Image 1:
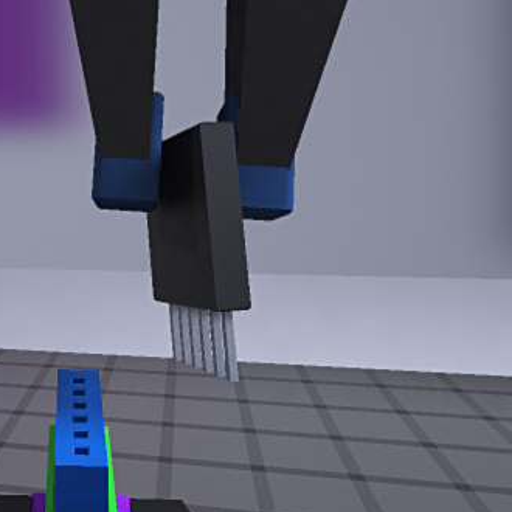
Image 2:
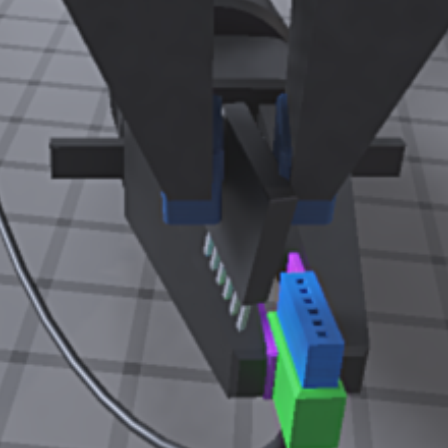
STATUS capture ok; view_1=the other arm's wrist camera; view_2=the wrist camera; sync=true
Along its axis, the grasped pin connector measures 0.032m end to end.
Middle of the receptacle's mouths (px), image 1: (79, 411)
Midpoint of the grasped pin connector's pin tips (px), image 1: (202, 369)
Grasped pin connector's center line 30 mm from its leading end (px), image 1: (183, 152)
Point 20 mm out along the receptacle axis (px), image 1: (78, 272)
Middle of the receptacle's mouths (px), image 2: (311, 305)
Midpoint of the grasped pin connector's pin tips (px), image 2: (223, 289)
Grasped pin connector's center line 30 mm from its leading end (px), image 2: (253, 160)
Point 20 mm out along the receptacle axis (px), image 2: (324, 208)
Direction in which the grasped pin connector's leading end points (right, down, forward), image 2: [-0.13, 0.66, 0.74]
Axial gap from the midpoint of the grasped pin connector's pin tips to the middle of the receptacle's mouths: 5.4 mm
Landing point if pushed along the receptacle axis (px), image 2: (221, 314)
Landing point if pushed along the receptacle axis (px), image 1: (201, 405)
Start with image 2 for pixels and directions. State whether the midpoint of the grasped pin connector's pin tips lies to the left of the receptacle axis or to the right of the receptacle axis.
Left
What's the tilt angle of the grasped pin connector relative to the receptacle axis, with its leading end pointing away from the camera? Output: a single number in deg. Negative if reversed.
16.4
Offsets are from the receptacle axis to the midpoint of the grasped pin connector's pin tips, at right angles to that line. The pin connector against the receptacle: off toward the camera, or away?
toward the camera
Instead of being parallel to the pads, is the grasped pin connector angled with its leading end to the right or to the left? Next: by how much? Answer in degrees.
Left, 7.9°
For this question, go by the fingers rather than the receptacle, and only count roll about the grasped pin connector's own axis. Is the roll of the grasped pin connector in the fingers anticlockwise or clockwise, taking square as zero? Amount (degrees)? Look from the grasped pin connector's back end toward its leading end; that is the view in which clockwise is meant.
Anticlockwise, 18.6°
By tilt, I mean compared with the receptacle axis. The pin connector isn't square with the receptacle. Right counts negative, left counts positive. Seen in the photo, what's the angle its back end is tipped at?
-7.1°
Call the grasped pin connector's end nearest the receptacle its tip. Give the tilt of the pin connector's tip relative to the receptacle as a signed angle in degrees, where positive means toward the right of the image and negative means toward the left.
-7.1°
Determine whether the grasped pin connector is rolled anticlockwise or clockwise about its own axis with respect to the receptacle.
Anticlockwise
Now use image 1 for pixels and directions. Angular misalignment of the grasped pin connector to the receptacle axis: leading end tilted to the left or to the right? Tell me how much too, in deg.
Right, 5.1°
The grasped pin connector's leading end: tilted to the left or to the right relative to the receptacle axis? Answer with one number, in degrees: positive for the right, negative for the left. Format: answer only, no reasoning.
5.1
